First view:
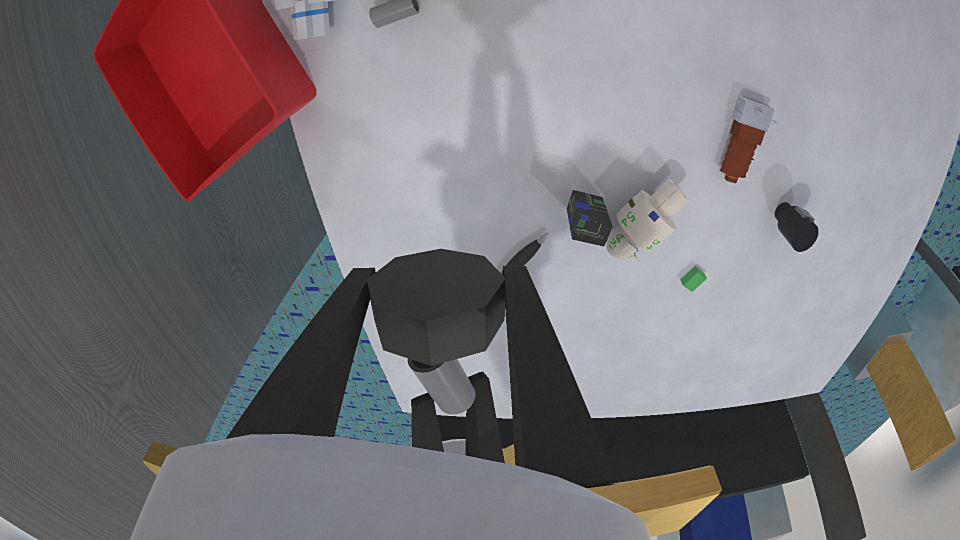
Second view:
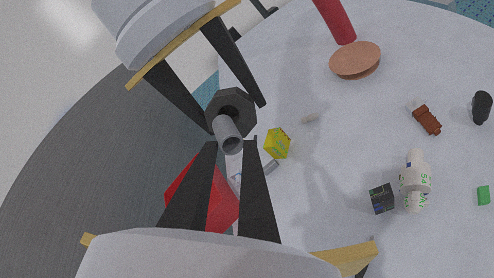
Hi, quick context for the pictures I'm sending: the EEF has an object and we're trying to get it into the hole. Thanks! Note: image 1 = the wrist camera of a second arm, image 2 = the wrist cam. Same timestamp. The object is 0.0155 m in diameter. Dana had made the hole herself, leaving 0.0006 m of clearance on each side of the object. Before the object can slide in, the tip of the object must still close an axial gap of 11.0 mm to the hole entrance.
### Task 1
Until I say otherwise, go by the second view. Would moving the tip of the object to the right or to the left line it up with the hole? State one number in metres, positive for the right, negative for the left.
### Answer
0.0031

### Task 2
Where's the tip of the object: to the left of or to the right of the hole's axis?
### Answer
Left

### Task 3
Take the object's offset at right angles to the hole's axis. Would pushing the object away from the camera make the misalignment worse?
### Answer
Yes

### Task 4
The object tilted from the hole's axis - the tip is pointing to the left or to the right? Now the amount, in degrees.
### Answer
18 degrees left

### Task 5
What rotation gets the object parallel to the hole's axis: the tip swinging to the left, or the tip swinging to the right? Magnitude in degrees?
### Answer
18 degrees right

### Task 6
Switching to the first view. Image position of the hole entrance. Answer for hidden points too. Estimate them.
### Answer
[437, 326]

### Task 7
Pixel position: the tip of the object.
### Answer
[428, 353]

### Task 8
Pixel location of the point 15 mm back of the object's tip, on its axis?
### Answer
[444, 378]

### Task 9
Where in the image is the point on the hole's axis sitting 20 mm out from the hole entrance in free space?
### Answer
[441, 371]

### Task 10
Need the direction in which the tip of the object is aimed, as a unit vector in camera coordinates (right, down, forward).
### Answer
[-0.28, -0.74, -0.61]

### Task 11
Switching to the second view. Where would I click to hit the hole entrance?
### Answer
[228, 116]

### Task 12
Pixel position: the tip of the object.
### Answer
[222, 124]

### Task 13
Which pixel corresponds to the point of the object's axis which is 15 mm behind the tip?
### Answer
[226, 134]

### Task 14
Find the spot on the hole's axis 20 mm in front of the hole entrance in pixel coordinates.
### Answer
[225, 128]

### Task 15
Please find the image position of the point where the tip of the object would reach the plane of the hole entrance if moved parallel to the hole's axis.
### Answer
[224, 117]

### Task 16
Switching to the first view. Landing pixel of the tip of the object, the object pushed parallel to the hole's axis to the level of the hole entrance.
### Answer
[425, 327]
